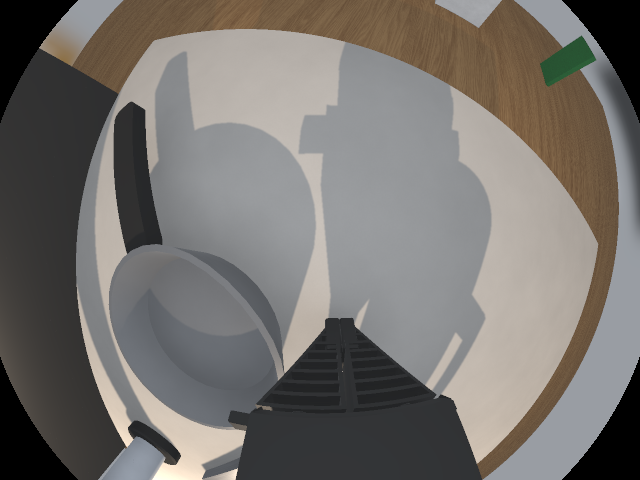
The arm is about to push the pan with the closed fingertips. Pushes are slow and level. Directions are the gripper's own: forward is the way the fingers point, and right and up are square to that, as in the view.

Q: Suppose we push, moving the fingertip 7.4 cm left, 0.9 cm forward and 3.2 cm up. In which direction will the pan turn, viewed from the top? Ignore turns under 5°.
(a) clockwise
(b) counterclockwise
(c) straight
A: b

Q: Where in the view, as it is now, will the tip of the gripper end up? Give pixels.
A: (214, 272)

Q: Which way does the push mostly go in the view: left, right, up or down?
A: left

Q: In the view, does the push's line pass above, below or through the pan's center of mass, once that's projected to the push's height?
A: Above it
